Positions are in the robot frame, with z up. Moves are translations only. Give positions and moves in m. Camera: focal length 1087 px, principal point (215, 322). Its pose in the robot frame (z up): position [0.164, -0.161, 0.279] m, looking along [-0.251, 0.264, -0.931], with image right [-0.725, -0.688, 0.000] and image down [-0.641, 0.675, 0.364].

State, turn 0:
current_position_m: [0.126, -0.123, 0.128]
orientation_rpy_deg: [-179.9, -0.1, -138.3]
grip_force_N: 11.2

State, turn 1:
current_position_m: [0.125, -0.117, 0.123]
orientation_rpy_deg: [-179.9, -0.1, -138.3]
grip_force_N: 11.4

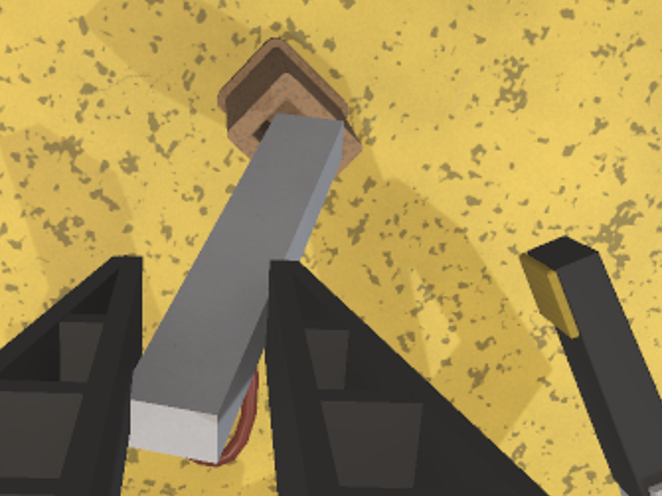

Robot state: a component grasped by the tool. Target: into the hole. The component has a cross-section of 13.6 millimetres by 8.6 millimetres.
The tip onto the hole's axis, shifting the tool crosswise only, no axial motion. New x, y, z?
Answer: [0.123, -0.113, 0.123]
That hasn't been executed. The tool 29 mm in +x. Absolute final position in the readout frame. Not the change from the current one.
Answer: [0.154, -0.117, 0.123]
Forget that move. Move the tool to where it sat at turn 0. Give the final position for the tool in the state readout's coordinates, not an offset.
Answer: [0.126, -0.123, 0.128]
